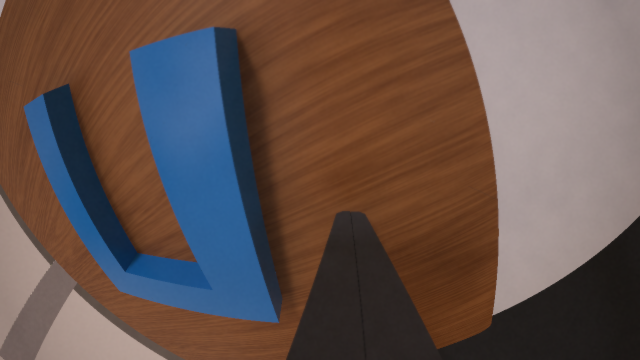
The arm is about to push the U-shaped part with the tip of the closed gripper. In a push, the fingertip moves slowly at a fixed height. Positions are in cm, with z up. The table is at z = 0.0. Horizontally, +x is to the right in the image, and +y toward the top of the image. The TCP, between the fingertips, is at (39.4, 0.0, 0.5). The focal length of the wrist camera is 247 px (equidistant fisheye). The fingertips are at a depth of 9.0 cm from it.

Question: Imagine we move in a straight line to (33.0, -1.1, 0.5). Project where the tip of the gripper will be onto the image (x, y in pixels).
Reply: (198, 229)

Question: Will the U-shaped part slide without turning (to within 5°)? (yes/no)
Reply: yes
